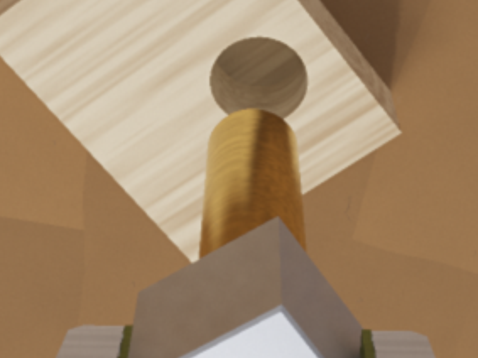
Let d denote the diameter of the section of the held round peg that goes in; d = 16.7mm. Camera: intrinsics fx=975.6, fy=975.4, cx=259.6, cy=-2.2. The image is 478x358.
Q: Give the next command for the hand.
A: It's lined up and straight, so guide it straight in.
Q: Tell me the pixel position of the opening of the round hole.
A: [258, 81]
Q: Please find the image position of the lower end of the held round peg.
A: [252, 148]
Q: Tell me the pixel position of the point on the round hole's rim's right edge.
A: [308, 82]
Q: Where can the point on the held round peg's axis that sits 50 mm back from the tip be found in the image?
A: [252, 338]
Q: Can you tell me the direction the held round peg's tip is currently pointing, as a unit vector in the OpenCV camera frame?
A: [-0.01, -0.38, 0.93]
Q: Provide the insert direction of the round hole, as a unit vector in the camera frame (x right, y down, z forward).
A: [0.00, -0.37, 0.93]
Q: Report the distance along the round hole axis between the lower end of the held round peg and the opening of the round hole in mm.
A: 28.6 mm
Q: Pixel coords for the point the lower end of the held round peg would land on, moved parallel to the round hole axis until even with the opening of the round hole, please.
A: [254, 79]
